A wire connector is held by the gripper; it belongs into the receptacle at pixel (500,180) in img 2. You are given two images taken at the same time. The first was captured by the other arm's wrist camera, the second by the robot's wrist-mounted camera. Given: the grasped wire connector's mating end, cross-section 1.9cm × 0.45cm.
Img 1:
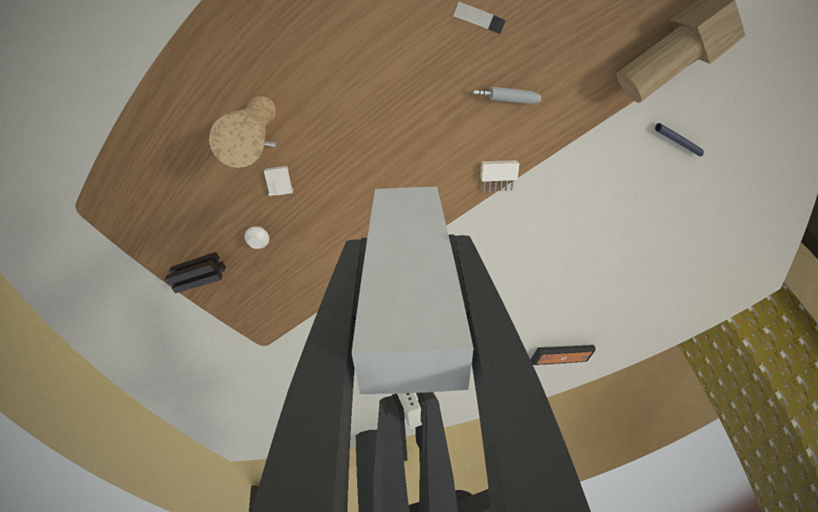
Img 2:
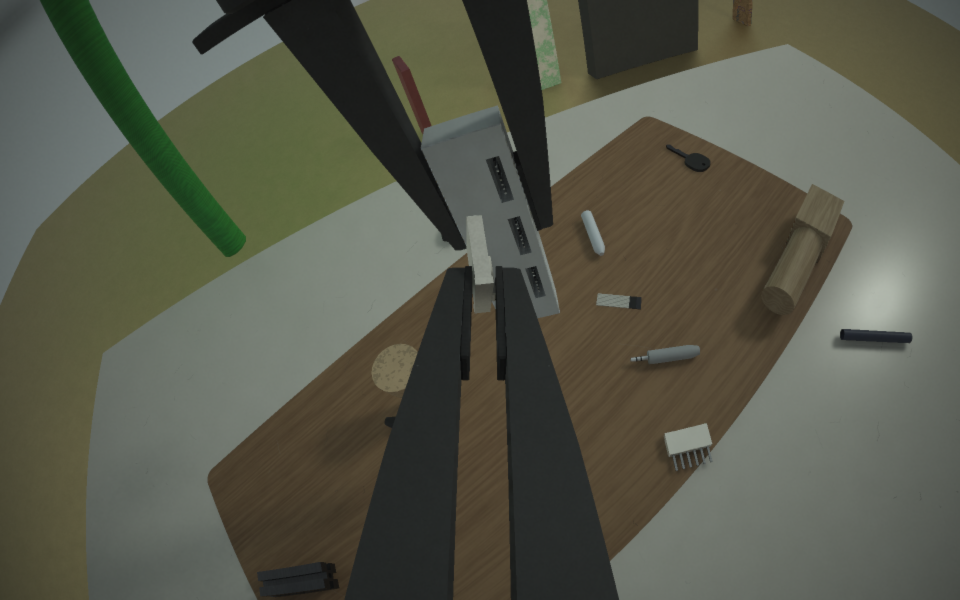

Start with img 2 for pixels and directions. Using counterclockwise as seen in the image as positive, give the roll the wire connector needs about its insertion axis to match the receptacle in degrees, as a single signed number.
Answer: 18

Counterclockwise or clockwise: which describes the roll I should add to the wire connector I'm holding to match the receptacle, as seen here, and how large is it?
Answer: Counterclockwise, 18°.

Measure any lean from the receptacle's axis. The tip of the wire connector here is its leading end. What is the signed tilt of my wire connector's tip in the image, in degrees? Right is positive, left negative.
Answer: -5°

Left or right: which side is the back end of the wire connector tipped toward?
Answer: Right

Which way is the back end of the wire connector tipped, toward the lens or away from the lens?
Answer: Away from the lens

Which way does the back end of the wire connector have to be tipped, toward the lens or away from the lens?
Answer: Toward the lens

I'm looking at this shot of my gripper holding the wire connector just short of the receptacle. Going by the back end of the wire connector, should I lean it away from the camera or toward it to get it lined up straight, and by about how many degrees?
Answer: Toward the camera, 19°

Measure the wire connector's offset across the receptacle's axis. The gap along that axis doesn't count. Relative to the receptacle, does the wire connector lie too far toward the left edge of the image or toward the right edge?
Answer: It lies too far toward the left edge.

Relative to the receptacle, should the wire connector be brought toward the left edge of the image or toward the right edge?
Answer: It should be brought toward the right edge.

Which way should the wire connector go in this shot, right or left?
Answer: It should go right.

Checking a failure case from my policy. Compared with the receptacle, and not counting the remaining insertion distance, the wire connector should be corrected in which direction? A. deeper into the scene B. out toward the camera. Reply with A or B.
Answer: B

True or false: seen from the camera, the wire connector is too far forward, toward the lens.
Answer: False
